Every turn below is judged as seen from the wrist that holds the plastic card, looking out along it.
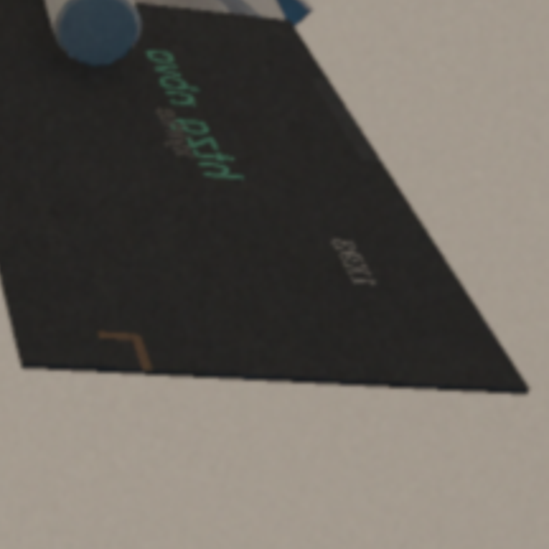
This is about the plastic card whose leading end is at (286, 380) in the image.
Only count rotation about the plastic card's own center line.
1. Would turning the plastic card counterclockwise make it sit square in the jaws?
Yes
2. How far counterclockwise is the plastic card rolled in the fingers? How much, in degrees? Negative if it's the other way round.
-32
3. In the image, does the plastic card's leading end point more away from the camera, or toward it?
Toward
